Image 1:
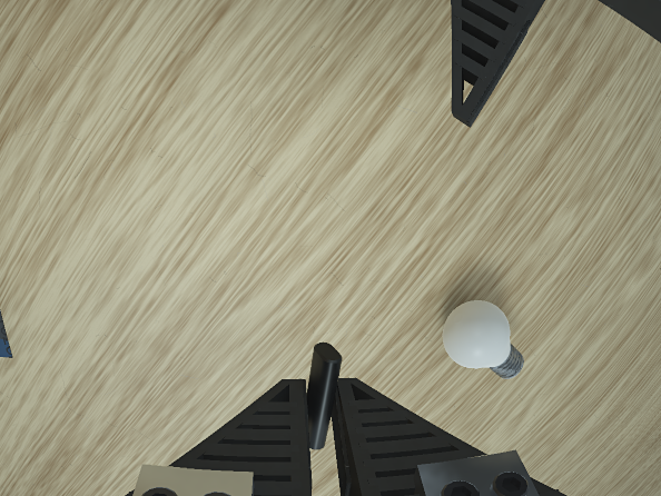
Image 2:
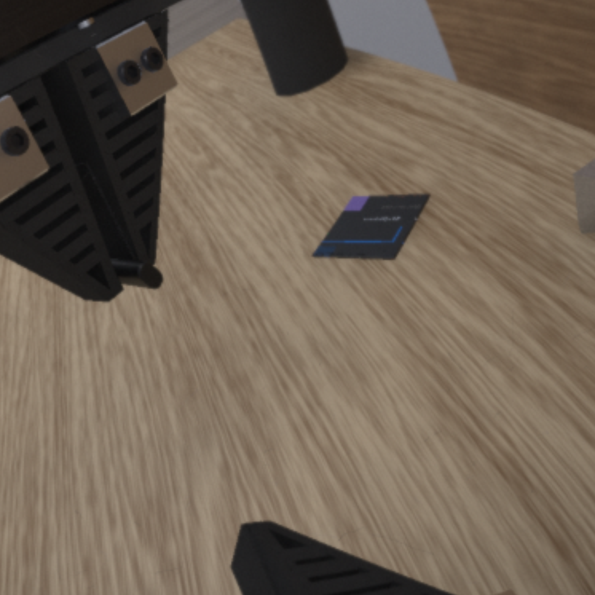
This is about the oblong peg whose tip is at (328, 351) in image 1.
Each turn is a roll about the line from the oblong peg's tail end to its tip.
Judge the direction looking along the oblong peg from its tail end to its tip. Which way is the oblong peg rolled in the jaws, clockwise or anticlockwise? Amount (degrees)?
Clockwise, 25°
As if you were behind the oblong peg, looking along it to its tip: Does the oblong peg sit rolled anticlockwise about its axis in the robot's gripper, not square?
No
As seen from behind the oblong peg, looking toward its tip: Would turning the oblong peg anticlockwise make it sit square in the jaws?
Yes
